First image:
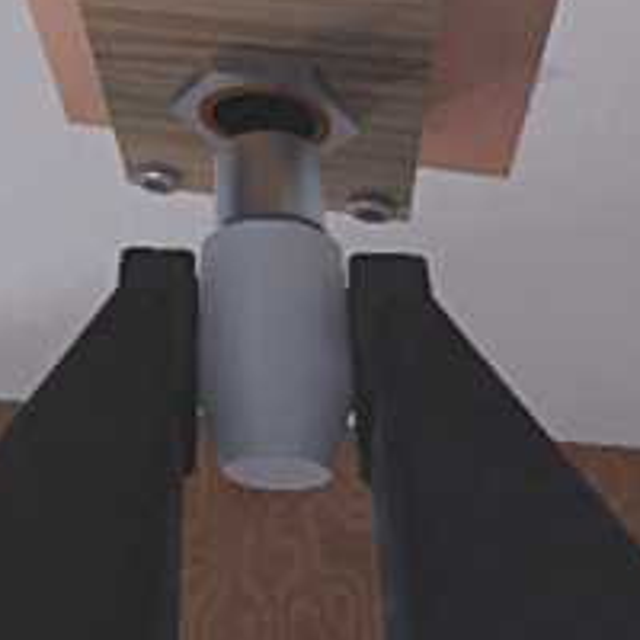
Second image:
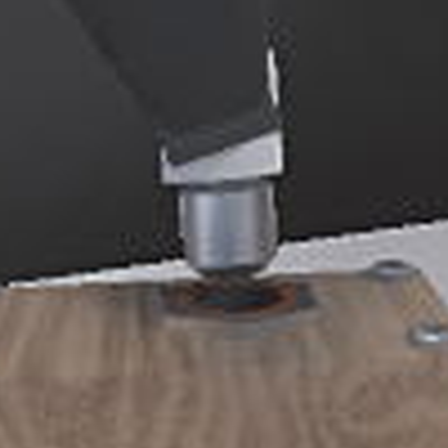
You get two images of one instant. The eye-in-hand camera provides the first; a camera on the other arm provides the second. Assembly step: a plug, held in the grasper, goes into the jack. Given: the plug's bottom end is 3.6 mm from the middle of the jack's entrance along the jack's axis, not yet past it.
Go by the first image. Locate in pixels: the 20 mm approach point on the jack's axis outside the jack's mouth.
(245, 276)
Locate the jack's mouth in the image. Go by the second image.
(237, 298)
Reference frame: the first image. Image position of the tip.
(268, 145)
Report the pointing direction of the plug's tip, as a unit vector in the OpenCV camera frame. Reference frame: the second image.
[0.10, 0.97, 0.21]
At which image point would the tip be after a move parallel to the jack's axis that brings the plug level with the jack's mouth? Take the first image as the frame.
(270, 119)
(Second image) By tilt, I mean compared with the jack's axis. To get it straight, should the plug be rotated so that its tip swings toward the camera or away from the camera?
Away from the camera
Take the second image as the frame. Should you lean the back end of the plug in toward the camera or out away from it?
toward
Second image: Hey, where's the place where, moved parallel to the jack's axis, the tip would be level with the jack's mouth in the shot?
(233, 296)
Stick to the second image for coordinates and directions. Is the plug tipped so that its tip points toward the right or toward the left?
Its tip points toward the right.
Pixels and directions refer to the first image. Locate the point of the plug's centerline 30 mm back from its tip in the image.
(275, 402)
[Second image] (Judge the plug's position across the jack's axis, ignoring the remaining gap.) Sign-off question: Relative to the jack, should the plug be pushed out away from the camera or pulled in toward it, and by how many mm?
In toward the camera, 1 mm
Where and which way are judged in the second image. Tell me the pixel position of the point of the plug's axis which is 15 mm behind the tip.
(223, 168)
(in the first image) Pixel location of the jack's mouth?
(264, 120)
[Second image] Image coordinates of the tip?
(233, 272)
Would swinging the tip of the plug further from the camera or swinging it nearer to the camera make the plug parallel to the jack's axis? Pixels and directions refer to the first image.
Nearer
